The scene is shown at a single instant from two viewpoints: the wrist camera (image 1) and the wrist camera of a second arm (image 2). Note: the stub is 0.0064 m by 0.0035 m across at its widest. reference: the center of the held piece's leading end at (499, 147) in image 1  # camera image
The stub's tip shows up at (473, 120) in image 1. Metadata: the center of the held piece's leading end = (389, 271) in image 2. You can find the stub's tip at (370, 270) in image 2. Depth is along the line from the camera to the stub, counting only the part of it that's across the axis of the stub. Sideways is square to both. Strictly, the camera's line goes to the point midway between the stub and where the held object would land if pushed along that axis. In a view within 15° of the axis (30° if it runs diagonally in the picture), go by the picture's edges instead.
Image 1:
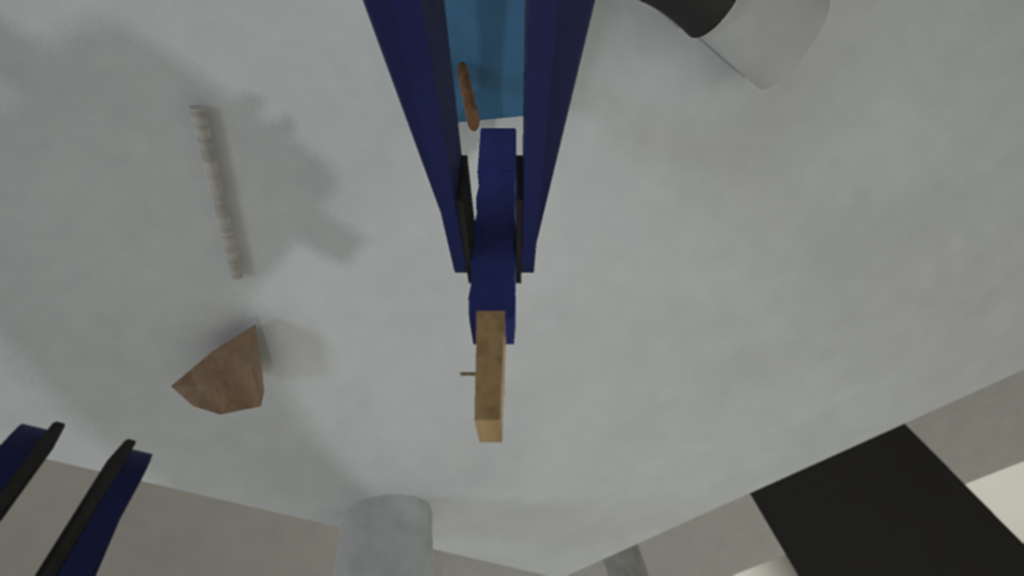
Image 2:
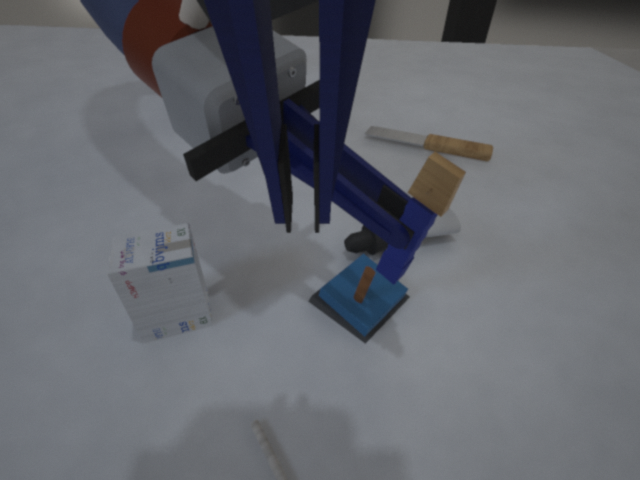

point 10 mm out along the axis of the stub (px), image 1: (477, 140)
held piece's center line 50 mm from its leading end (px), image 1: (494, 290)
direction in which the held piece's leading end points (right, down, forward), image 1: [0.00, -0.82, 0.57]
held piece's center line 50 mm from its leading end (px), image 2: (419, 216)
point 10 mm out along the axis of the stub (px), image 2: (375, 258)
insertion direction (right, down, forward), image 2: [-0.16, 0.66, 0.73]
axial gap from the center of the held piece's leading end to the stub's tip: 1.3 mm
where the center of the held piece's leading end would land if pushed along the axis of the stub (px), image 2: (389, 273)
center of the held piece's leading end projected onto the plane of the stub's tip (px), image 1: (498, 144)
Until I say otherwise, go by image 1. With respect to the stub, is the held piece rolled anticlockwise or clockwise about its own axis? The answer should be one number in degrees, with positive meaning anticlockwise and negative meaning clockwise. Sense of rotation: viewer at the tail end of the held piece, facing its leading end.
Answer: 0
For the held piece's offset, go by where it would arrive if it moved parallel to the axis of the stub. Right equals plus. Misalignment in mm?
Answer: 5.2 mm
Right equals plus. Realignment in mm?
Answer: -5.2 mm
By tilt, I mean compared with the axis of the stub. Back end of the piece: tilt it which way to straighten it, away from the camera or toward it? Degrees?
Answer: Toward the camera, 2°
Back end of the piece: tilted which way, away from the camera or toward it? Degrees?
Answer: Away from the camera, 2°
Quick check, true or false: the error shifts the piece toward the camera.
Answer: False
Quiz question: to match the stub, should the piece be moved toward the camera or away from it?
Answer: Toward it
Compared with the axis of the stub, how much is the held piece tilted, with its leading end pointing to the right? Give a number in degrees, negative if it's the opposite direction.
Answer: 10
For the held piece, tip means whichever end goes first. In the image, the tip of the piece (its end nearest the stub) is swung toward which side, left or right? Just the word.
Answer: right
